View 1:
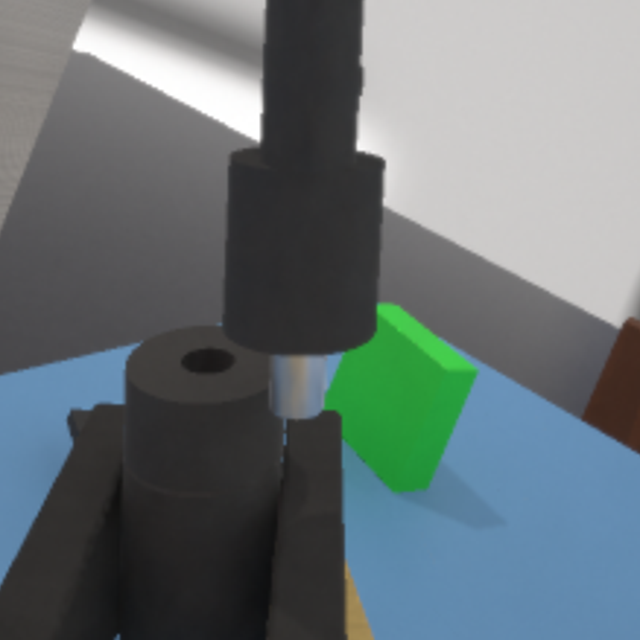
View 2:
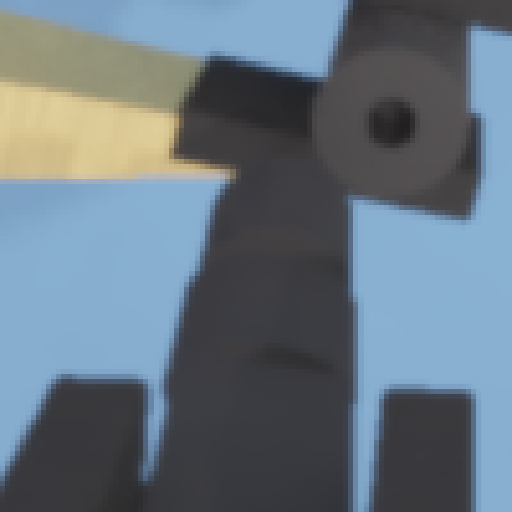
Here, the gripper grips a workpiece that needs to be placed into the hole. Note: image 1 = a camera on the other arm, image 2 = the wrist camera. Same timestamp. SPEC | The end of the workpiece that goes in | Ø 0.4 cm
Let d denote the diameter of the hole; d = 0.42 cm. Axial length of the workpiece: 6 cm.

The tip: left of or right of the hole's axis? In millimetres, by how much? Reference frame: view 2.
Left, 6.9 mm
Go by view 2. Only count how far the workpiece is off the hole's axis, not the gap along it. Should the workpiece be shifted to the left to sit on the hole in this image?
No
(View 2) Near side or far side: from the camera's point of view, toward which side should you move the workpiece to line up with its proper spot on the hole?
Near side
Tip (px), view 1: (296, 406)
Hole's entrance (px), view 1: (208, 360)
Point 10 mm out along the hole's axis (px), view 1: (213, 240)
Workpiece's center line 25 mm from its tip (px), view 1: (312, 61)
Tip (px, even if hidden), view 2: (286, 189)
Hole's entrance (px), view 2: (391, 123)
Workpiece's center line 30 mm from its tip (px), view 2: (260, 397)
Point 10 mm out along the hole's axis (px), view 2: (383, 173)
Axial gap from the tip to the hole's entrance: 0.3 mm
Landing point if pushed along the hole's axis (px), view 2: (286, 188)
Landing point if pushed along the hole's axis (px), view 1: (296, 410)
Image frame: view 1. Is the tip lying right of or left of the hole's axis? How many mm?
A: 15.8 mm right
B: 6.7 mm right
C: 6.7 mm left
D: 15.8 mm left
B
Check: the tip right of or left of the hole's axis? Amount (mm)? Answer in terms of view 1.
Right, 6.7 mm
